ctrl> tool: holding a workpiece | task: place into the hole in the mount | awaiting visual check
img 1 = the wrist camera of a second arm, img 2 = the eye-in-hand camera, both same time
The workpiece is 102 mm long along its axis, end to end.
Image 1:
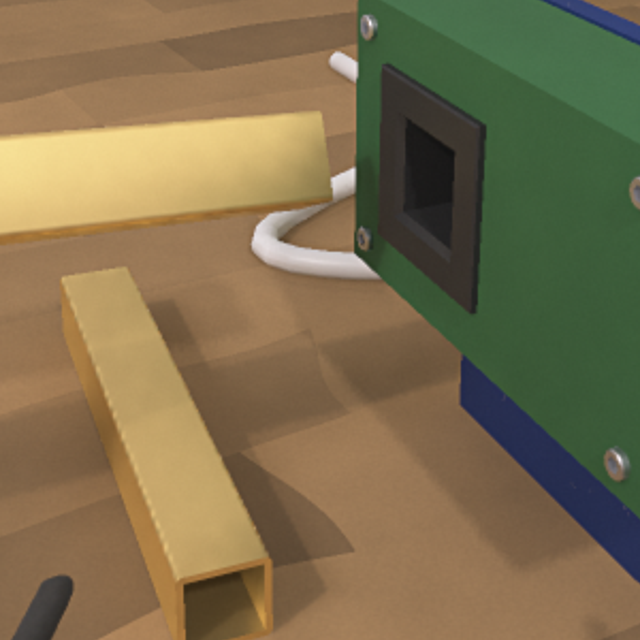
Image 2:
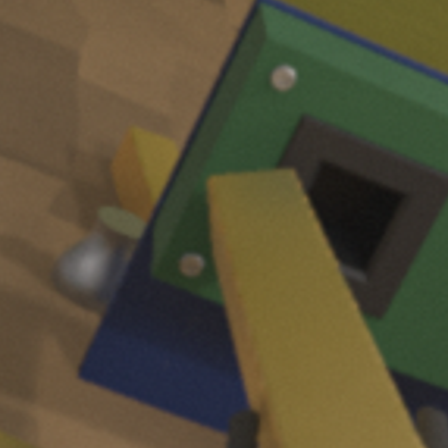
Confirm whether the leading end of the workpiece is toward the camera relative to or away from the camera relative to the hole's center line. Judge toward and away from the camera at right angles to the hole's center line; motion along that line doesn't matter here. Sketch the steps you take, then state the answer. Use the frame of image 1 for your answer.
Image 1: tip at [308, 161], hole at [422, 185]
Image 2: tip at [253, 213], hole at [344, 221]
Let g be the gap along the axis, d the offset away from image 1's camera, and s the offset downward in image 1
s ≈ -7.3 mm
In image 1 it looks 18.1 mm out along the axis: 0.89 g + 0.45 d + 0.01 s = 18.1
In image 2 it looks -14.6 mm across the axis (right is positive): -0.97 d - 0.24 s = -14.6
Solving: g = 11.9 mm, d = 16.9 mm
=> away

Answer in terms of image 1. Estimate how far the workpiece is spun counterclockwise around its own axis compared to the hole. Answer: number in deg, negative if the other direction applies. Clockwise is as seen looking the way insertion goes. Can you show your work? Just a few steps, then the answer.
Across its tip, its midline runs from [301, 117] to [314, 205]
Matched to the hole, that would run from [311, 118] to [304, 202]
So it's rolled about 29° counterclockwise
=> +29

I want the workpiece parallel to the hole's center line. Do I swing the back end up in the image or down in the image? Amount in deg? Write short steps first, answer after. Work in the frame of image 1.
Tip at [308, 161]
30 mm back along its center line: [135, 178]
If it were straight, that would be at [133, 192]
The difference has a component of 12.7 px up in the image
At about 6.39 px/mm, that's 12.7 / 6.39 = 2.0 mm
Its back end leans asin(2.0 / 30) = 4° that way, so its tip points down in the image
=> down, 4°

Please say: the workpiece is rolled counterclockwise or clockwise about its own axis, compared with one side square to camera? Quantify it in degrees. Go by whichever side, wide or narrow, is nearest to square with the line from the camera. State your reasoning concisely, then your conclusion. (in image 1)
Across its tip, its midline runs from [301, 117] to [314, 205]
Square to the camera, that would run from [303, 116] to [312, 206]
So it's rolled about 6° counterclockwise
=> counterclockwise, 6°

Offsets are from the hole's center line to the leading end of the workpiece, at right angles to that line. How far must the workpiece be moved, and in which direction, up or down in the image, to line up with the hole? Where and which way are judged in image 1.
7.3 mm down

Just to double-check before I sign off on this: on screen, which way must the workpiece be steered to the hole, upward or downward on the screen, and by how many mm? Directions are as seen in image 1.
Downward, 7.3 mm

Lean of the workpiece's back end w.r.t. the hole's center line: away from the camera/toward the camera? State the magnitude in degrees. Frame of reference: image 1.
toward, 4°

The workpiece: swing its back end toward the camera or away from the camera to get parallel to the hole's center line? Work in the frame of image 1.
away
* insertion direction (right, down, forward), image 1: [0.88, -0.15, 0.45]
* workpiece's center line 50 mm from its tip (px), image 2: [294, 331]
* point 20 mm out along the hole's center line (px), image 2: [356, 268]
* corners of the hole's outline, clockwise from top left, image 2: [322, 165], [405, 199], [364, 276], [283, 243]
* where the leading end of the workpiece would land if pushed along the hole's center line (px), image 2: [250, 187]
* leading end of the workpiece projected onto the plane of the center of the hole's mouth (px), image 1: [371, 150]

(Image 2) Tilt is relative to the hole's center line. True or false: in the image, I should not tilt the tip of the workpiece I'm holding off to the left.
True

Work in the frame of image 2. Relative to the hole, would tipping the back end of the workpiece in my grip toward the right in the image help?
No
